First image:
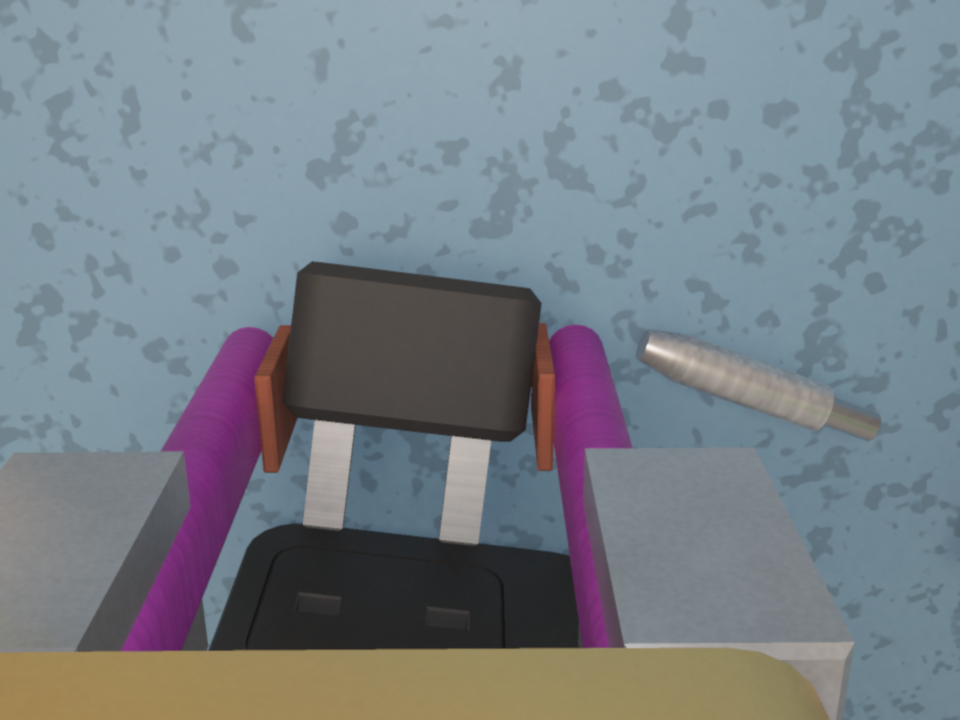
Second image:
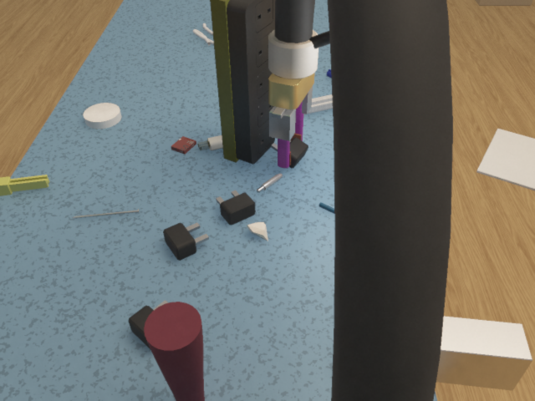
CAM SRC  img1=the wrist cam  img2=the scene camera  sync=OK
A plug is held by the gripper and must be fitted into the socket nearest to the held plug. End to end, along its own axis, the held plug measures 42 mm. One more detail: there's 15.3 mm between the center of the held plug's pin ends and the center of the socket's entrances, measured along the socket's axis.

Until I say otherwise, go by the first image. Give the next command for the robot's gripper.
Tilt the plug's rear end 20° to the near side, pivoting on its leading end. Then push it straight in.
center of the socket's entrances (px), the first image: (382, 610)
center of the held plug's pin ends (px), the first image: (390, 534)
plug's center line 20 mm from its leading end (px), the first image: (405, 412)
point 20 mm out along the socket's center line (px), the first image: (394, 509)
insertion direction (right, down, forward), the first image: [-0.13, 0.91, 0.39]
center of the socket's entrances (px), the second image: (266, 137)
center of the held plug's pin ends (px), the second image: (275, 140)
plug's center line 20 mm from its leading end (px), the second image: (287, 148)
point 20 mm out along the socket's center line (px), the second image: (278, 141)
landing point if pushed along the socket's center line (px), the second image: (266, 137)
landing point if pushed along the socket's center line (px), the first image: (382, 611)
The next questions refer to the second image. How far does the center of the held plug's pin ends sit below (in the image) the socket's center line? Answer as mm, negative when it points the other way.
0
